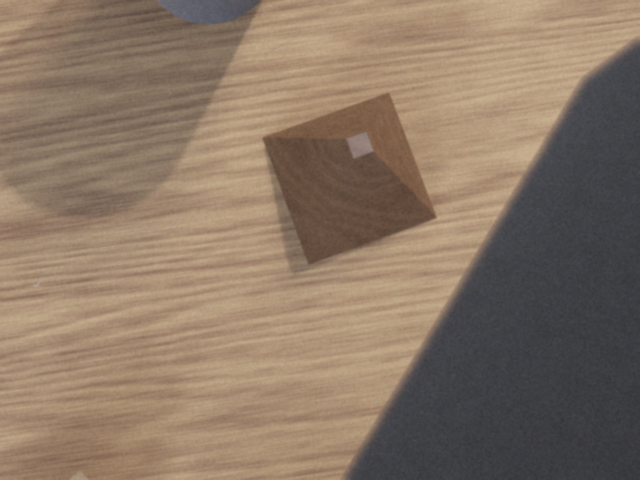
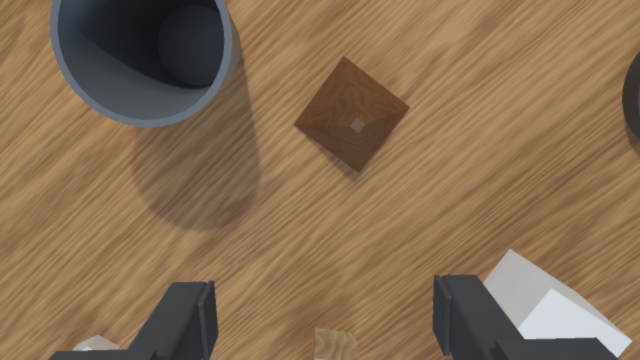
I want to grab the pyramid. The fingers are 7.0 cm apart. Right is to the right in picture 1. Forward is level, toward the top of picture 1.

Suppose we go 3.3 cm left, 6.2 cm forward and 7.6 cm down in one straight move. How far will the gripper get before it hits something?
All the way
